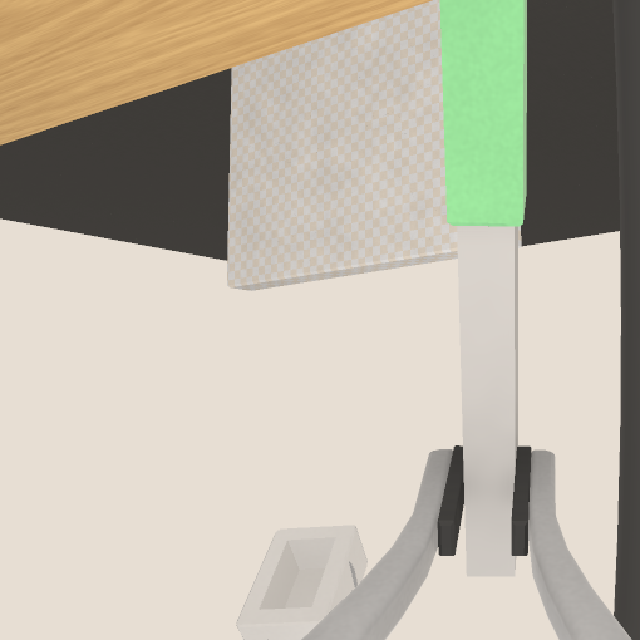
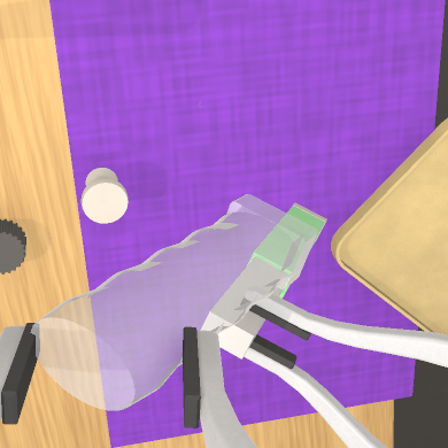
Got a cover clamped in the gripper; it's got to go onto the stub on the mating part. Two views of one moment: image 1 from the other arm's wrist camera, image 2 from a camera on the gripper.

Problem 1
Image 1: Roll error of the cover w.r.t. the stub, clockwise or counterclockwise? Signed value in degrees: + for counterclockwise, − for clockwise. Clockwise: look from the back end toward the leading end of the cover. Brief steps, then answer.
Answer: Across its leading end, its midline runs from (256, 574) to (342, 569)
Matched to the stub, that would run from (255, 576) to (342, 567)
So it's rolled about 3° counterclockwise
Answer: 3

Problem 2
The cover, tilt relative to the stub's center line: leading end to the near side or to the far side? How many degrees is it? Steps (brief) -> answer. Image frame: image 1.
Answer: Leading end at (299, 572)
10 mm back along its center line: (315, 612)
If it were straight, that would be at (304, 620)
The difference has a component of 5.6 px to the far side
At about 4.17 px/mm, that's 5.6 / 4.17 = 1.3 mm
Its back end leans asin(1.3 / 10) = 7° that way, so its leading end points to the near side
Answer: near side, 7 deg

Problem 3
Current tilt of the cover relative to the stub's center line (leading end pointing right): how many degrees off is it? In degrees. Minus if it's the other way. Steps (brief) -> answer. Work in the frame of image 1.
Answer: Leading end at (299, 572)
10 mm back along its center line: (315, 612)
If it were straight, that would be at (304, 620)
The difference has a component of 10.2 px right
At about 6.25 px/mm, that's 10.2 / 6.25 = 1.6 mm
Its back end leans asin(1.6 / 10) = 9° that way, so its leading end points left
Answer: -9

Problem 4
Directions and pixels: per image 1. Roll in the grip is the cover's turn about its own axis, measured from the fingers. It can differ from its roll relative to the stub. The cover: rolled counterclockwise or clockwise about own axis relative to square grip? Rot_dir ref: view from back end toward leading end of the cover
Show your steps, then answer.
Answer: Across its leading end, its midline runs from (256, 574) to (342, 569)
Square in the fingers, that would run from (262, 563) to (336, 580)
So it's rolled about 17° clockwise
Answer: clockwise

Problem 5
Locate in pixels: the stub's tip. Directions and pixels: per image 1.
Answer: (493, 549)

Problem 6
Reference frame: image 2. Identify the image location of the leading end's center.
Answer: (272, 235)

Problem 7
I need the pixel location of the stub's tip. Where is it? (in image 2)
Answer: (225, 335)

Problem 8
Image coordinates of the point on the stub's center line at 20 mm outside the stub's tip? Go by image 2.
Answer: (205, 364)

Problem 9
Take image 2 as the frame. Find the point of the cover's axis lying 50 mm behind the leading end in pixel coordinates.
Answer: (170, 304)

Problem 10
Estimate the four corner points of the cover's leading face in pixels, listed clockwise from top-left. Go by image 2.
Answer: (247, 192), (319, 229), (297, 279), (228, 241)

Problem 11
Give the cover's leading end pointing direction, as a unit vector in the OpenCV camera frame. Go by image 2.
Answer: [0.48, -0.20, 0.86]

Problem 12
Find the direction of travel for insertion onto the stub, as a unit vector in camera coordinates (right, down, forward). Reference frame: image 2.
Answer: [0.28, -0.17, 0.94]

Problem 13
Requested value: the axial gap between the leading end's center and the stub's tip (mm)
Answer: 5.0 mm

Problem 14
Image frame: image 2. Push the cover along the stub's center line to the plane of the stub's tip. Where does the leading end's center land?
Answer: (276, 231)

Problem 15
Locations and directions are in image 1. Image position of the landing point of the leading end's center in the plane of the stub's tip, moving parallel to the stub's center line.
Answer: (296, 546)

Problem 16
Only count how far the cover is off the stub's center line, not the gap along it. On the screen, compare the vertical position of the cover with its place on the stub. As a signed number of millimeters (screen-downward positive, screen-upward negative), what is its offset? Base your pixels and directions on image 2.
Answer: -29.1 mm

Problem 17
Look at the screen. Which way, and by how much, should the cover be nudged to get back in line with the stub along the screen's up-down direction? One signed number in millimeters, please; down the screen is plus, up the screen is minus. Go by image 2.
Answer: +29.1 mm
